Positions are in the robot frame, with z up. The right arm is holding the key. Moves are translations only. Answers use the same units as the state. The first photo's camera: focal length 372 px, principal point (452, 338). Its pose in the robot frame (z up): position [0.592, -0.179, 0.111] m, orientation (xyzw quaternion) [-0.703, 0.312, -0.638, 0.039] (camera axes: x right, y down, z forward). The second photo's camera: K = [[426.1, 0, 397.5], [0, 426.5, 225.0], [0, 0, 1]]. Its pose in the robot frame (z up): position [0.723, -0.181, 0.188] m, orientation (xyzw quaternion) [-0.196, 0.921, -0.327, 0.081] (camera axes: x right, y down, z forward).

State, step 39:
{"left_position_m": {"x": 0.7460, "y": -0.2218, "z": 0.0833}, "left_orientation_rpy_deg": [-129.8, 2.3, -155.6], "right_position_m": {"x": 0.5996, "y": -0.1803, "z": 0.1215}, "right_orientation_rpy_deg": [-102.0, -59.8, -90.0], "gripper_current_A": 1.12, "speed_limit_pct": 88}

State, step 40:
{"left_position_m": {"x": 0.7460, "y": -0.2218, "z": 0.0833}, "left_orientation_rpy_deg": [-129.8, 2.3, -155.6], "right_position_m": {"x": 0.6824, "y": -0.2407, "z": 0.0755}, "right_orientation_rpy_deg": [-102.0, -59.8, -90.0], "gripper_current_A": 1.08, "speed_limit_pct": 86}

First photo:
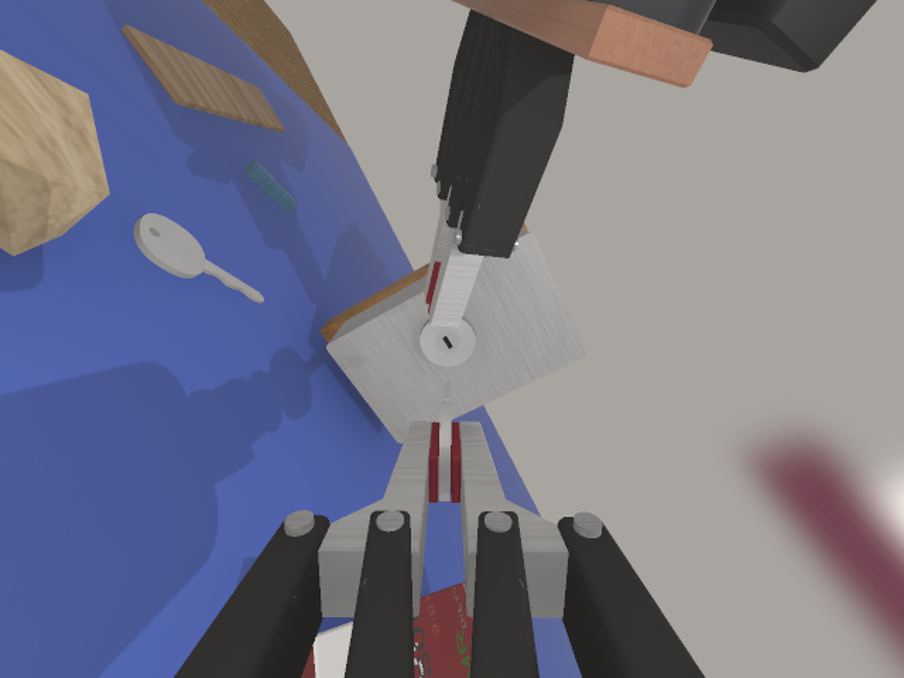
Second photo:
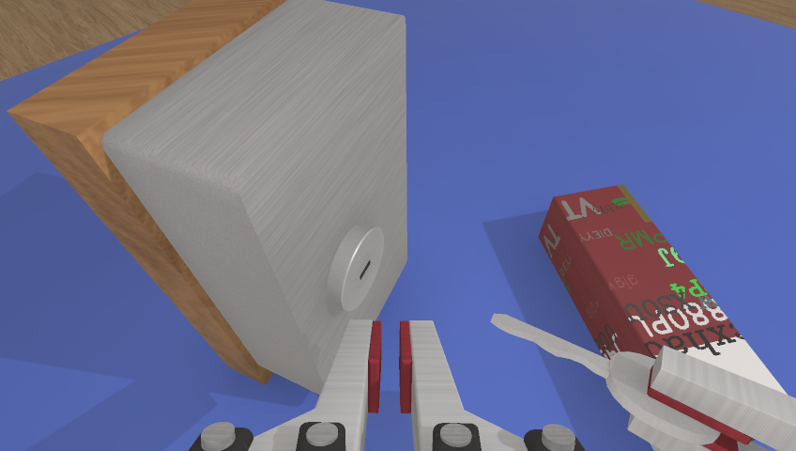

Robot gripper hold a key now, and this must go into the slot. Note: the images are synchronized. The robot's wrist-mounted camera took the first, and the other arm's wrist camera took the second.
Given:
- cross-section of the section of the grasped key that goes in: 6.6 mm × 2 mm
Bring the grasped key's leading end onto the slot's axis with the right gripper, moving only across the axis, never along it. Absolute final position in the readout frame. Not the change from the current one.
{"x": 0.6824, "y": -0.2406, "z": 0.0754}
